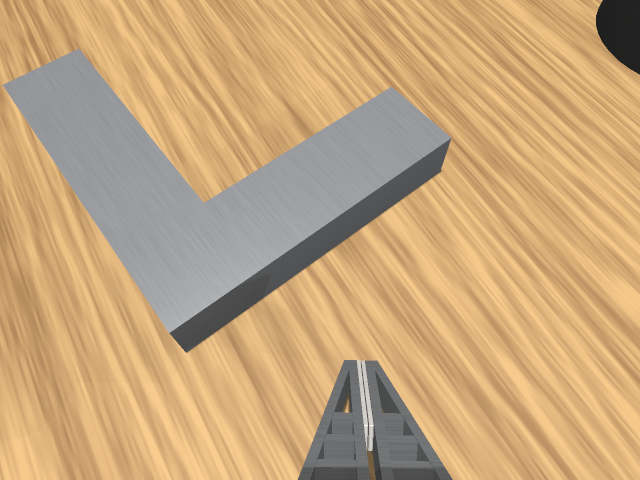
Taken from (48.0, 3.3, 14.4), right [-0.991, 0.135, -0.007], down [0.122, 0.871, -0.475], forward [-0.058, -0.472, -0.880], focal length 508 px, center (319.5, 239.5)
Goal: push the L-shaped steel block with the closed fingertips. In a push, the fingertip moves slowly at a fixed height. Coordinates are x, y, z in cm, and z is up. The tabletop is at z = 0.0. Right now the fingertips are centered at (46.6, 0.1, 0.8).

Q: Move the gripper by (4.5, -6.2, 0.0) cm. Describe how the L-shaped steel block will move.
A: It slides, and turns clockwise by about 15° (seen from above).

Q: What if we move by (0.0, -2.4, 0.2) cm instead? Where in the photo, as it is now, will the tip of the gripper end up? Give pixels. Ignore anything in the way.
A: (346, 286)

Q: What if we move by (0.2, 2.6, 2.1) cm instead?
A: (377, 471)
